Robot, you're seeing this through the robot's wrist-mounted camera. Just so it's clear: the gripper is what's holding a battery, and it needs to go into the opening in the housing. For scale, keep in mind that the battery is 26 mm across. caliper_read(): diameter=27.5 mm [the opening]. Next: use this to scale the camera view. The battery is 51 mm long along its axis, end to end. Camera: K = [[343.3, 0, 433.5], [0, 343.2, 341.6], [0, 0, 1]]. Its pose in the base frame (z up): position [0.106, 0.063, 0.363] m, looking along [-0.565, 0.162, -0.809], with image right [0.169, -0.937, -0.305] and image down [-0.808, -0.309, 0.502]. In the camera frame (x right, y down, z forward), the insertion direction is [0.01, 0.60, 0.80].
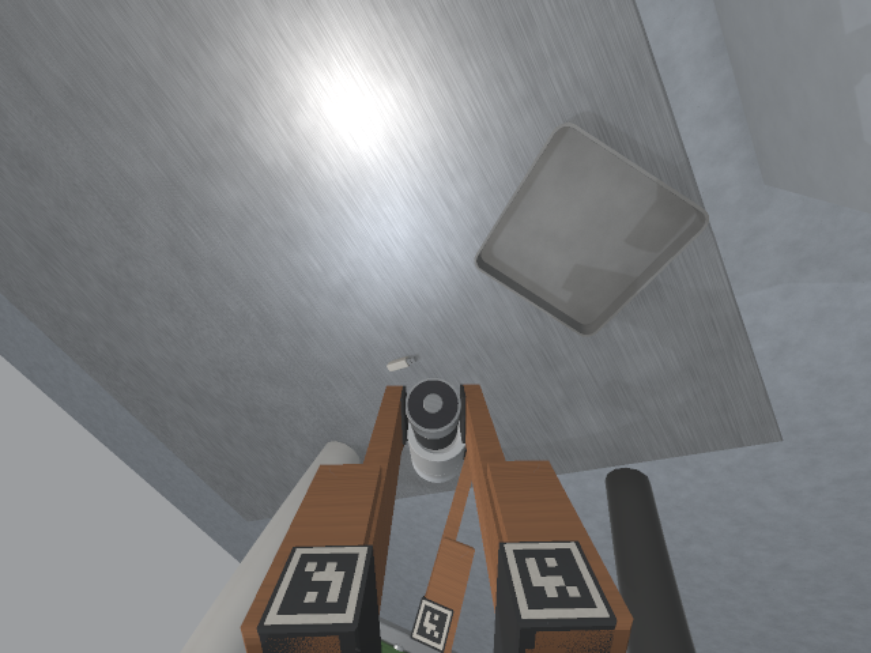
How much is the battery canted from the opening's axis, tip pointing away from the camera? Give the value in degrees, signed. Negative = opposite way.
10

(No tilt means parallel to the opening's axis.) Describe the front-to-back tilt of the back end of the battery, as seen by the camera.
Leaning toward the camera

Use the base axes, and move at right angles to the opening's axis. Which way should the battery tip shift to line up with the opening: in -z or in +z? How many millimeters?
-z, 7.8 mm

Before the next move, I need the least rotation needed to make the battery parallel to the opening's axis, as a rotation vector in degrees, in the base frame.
[-1, 10, 2]

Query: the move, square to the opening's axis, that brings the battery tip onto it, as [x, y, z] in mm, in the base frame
[2.8, 1.6, -7.8]

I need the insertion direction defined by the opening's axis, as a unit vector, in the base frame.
[-0.93, -0.06, -0.35]

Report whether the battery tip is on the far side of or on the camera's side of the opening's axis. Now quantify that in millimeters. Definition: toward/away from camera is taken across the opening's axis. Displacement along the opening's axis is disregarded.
Camera's side, 8.4 mm

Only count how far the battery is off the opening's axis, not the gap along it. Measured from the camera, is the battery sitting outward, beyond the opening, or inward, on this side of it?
Inward

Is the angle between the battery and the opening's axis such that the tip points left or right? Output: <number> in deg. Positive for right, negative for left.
1
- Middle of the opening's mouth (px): (437, 430)
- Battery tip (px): (435, 427)
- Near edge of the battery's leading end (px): (435, 450)
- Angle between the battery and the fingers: 43 degrees
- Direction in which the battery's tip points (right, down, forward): [0.03, 0.44, 0.90]
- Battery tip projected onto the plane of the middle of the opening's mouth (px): (435, 442)
